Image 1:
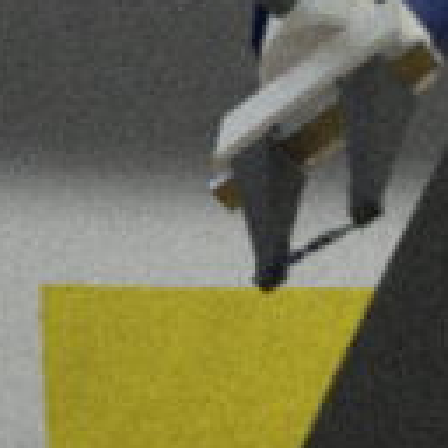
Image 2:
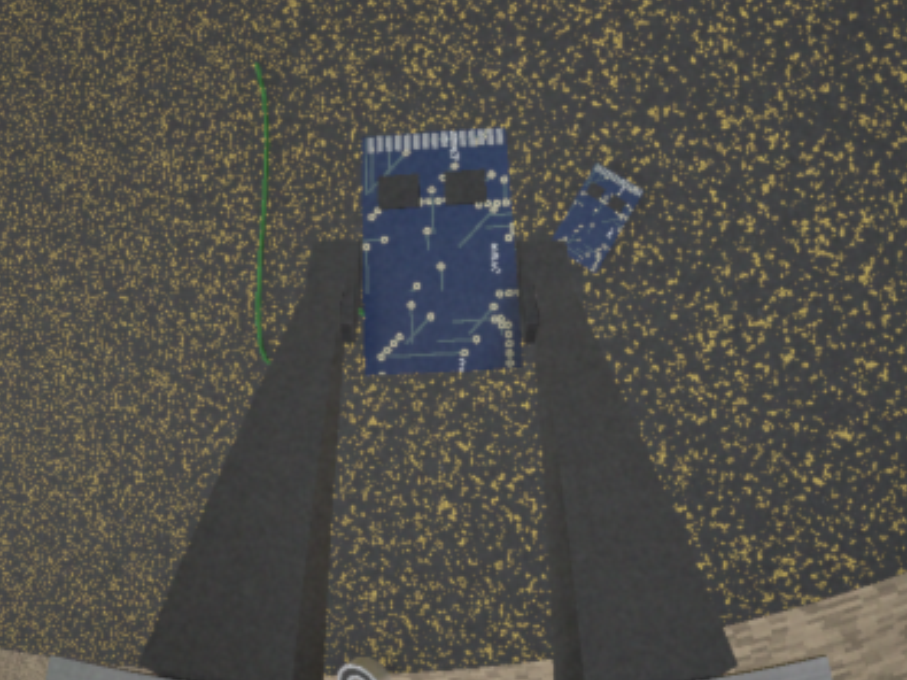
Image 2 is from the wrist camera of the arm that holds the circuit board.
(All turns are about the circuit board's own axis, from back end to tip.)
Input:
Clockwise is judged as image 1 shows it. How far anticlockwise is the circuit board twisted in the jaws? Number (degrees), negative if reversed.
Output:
-4

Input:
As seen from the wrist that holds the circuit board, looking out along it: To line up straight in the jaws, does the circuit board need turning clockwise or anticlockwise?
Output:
Clockwise

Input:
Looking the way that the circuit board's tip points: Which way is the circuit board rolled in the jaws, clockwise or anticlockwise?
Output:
Anticlockwise
